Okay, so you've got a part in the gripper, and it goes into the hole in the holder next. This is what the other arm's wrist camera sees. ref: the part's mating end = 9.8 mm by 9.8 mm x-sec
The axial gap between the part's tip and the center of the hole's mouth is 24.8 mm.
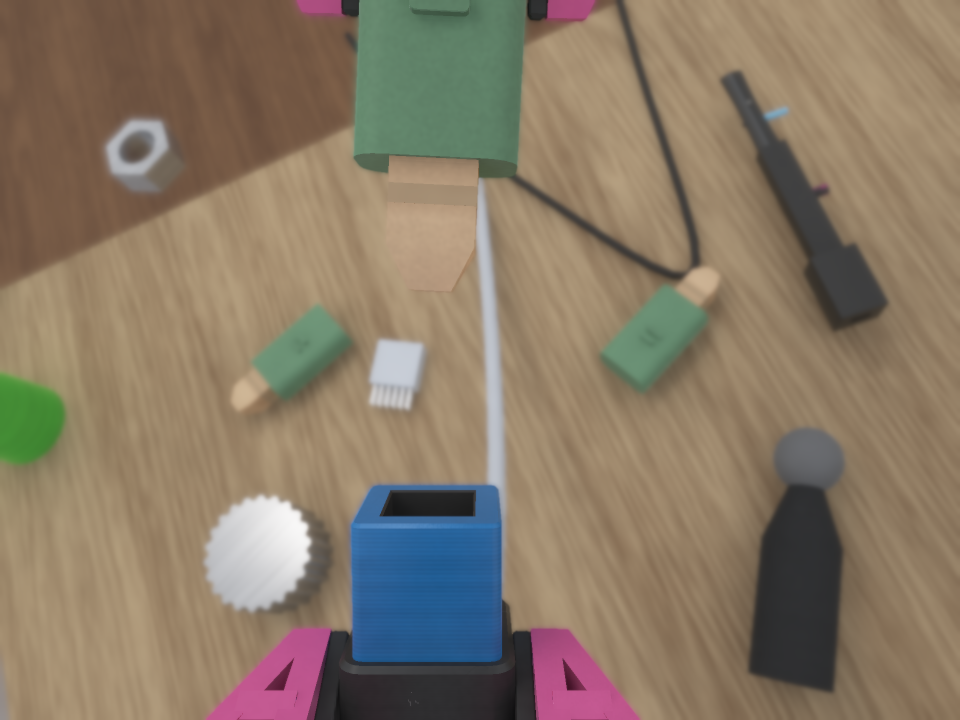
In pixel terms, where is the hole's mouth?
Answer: (430, 502)

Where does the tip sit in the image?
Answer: (430, 291)

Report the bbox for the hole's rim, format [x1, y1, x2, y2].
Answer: [381, 490, 473, 515]

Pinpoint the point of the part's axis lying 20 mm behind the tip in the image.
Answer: (438, 117)

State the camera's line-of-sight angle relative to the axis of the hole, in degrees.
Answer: 73

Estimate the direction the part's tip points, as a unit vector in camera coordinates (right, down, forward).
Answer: [-0.05, 1.00, 0.05]

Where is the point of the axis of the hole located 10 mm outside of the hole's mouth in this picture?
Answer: (429, 418)

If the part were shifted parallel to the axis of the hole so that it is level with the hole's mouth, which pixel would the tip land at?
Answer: (432, 498)

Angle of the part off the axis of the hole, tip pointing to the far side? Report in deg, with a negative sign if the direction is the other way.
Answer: -3

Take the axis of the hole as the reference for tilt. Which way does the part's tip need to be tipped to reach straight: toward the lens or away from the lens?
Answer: Away from the lens, by 3°.

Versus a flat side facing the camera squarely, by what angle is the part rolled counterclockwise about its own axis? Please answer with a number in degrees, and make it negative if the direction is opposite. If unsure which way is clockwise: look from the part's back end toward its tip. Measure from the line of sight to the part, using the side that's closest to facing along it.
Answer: -4

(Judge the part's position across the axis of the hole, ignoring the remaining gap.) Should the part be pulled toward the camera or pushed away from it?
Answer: pulled
